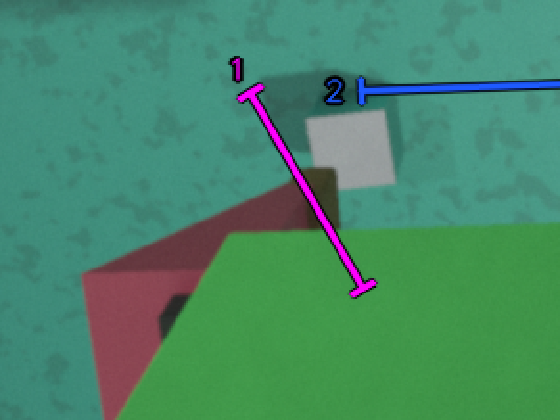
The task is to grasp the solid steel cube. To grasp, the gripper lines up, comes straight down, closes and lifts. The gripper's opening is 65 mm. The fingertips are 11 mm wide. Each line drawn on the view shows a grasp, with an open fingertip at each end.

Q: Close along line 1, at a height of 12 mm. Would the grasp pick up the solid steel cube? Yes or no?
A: No
